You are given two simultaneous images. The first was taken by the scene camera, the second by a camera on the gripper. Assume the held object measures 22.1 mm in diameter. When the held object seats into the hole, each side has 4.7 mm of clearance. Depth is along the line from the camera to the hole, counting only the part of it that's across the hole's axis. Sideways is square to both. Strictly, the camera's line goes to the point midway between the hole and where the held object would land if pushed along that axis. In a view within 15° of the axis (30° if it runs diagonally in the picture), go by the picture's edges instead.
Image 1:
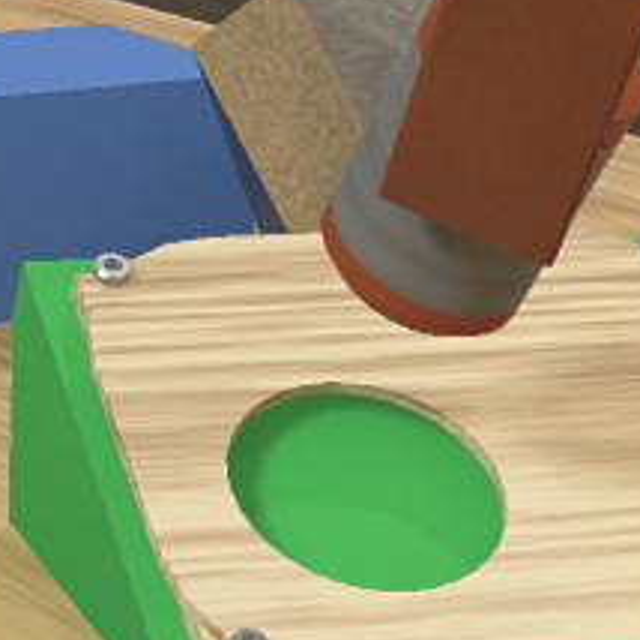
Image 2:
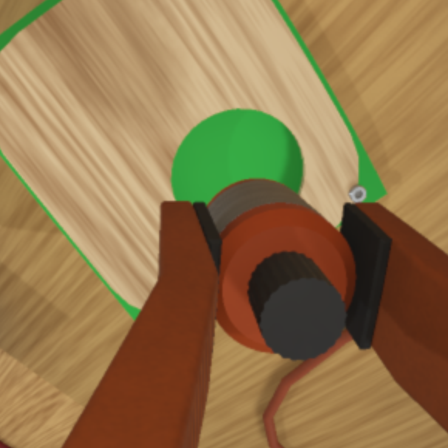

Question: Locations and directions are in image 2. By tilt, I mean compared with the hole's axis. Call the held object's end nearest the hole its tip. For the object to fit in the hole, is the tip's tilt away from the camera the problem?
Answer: Yes
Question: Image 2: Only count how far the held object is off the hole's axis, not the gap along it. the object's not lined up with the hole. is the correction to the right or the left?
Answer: to the right
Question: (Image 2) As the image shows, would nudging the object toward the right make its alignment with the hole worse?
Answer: No
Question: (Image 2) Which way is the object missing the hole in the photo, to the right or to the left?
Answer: It's missing it to the left.
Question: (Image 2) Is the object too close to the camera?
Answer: No.
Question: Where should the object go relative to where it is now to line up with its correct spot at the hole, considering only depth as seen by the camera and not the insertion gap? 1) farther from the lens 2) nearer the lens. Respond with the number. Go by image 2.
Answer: 2
